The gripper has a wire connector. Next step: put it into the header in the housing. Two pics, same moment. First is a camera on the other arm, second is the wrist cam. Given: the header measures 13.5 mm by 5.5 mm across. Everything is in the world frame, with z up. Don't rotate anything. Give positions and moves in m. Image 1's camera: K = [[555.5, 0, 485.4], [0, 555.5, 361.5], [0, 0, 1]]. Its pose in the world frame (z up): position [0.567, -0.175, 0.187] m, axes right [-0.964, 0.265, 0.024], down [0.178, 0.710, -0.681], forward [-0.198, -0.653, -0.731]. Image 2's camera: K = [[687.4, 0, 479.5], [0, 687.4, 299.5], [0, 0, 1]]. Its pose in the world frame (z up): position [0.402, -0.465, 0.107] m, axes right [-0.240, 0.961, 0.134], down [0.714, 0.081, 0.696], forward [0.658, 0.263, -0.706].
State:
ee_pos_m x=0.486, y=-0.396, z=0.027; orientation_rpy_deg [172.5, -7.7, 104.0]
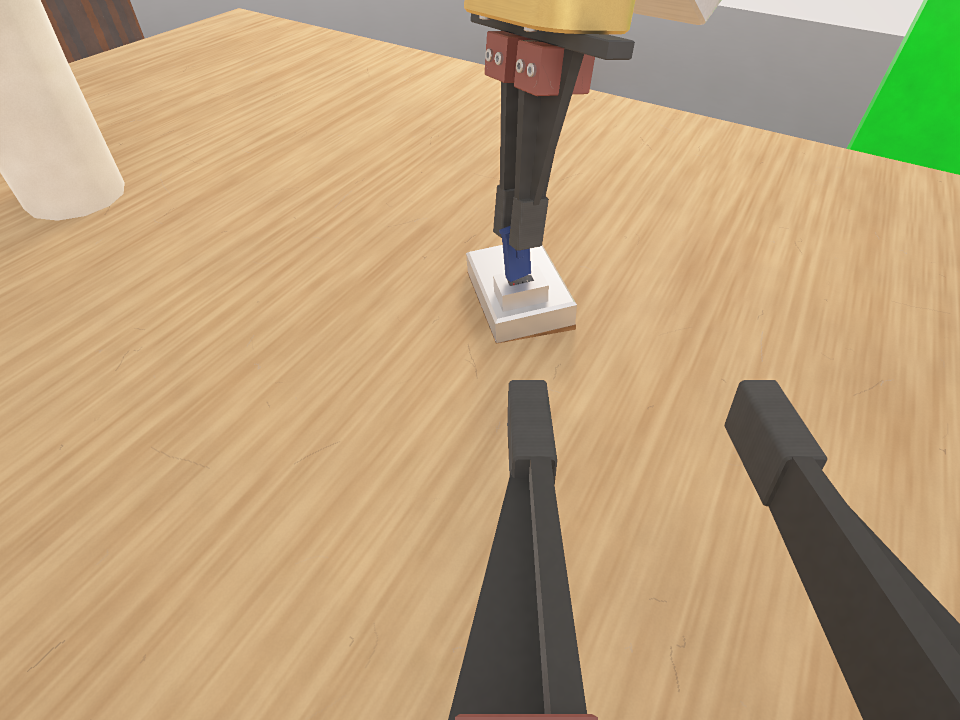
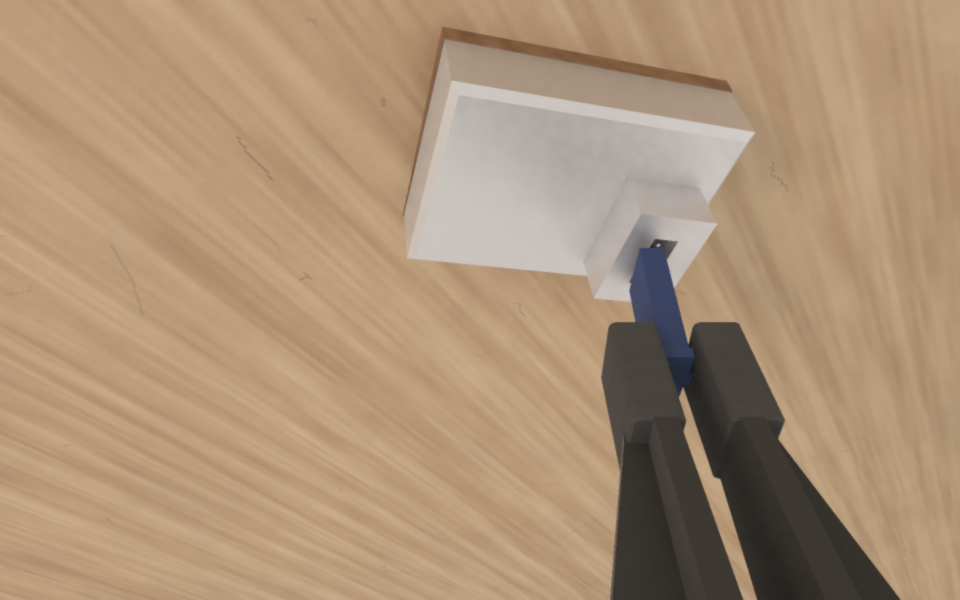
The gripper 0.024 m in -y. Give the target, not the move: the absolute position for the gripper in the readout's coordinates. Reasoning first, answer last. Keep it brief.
Now at x=0.486, y=-0.396, z=0.027
Move by x=0.000, y=-0.024, z=0.000
x: 0.486 + 0.000 = 0.486
y: -0.396 - 0.024 = -0.420
z: 0.027 + 0.000 = 0.027
Answer: x=0.486, y=-0.420, z=0.027

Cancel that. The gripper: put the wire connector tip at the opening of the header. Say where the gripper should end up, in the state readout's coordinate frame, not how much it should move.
x=0.485, y=-0.394, z=0.026
